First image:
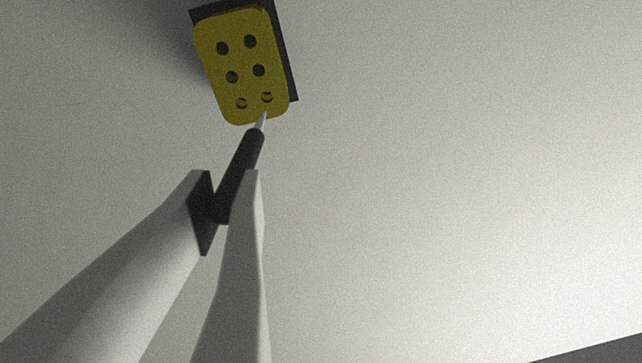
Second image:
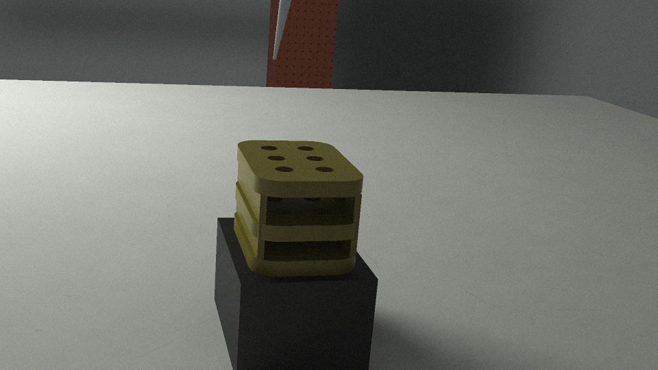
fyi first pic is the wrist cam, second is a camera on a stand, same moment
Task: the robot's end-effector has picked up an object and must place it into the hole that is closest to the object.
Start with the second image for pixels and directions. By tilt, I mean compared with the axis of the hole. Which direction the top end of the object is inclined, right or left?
It is inclined to the right.
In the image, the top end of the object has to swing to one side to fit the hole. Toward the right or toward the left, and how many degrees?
Toward the left, 7°
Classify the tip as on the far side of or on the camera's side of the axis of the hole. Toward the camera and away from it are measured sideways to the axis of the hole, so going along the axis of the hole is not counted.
Camera's side
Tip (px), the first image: (265, 111)
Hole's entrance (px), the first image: (266, 97)
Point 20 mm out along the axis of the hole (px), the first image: (266, 106)
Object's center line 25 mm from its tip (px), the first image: (258, 127)
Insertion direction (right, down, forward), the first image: [-0.13, -0.53, 0.84]
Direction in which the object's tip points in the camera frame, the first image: [0.00, -0.53, 0.85]
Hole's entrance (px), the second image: (269, 148)
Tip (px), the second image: (274, 59)
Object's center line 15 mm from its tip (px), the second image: (280, 27)
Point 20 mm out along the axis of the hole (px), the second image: (271, 108)
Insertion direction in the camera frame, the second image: [-0.08, 0.95, 0.29]
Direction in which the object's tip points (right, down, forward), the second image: [-0.21, 0.94, 0.28]
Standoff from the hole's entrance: 44.6 mm
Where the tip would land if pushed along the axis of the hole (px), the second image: (269, 150)
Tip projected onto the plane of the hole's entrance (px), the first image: (266, 90)
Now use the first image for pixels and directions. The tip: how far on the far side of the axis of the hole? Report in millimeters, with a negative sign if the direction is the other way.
-4.5
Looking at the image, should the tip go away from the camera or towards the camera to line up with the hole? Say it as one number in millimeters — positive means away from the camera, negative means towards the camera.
4.5
